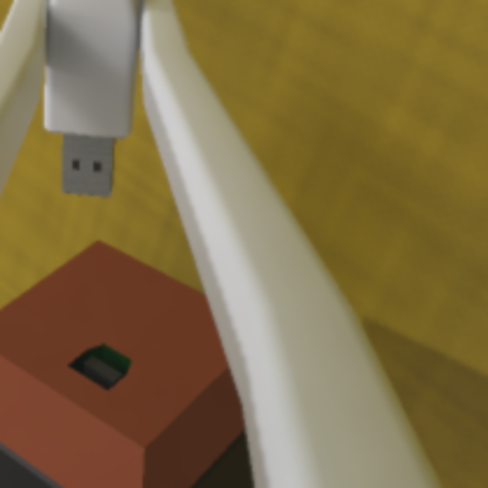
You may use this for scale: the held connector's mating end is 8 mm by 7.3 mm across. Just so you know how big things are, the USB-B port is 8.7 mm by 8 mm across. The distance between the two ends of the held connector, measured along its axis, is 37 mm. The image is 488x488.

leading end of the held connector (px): x=88, y=184
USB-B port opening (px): x=102, y=364
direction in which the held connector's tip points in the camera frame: [-0.03, 0.91, 0.41]
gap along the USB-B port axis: 25.1 mm
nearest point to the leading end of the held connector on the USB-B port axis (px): x=105, y=238
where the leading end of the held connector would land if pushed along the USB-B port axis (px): x=86, y=304
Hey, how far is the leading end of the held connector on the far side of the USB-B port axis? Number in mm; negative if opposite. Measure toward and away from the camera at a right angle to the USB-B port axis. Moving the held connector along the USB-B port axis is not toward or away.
14.8
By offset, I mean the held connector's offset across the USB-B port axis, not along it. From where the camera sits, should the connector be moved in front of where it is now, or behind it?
in front
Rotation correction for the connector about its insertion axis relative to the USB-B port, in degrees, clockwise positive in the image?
+33
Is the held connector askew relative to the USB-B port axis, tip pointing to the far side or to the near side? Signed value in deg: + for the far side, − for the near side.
-1
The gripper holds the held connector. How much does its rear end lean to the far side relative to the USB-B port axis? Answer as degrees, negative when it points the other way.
1
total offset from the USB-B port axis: 15.0 mm
